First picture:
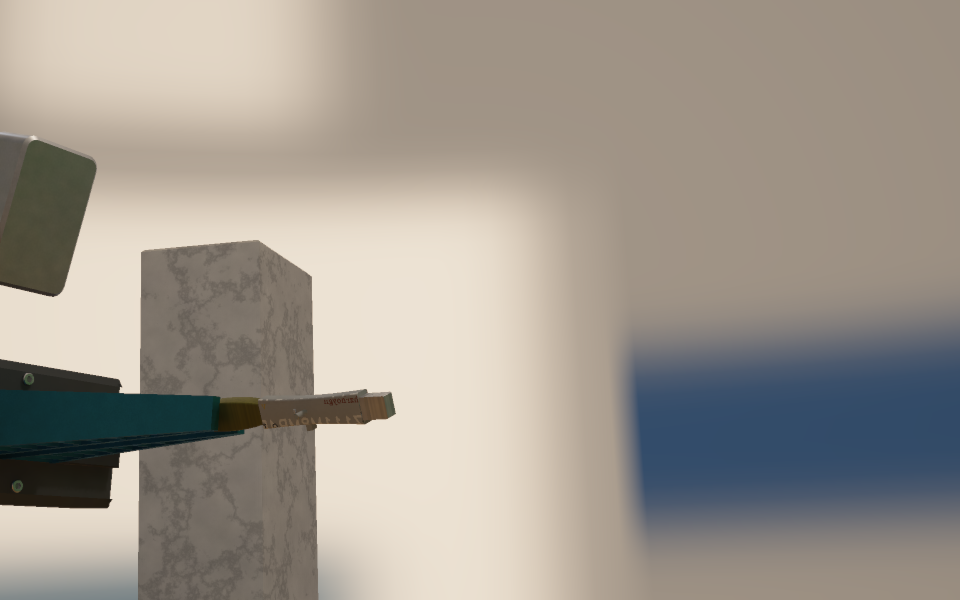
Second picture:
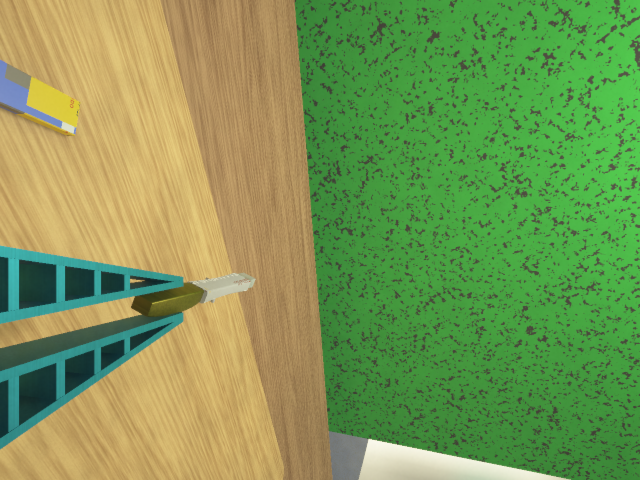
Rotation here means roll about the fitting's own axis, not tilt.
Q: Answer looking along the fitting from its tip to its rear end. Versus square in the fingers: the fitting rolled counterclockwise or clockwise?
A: counterclockwise

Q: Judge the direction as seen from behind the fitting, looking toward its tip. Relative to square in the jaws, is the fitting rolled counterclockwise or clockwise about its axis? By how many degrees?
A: 24° clockwise

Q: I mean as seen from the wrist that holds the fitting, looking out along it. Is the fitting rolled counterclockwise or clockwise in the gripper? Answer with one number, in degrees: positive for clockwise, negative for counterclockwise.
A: 24

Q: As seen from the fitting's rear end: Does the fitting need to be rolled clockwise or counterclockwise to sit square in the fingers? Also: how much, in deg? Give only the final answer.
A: 24° counterclockwise
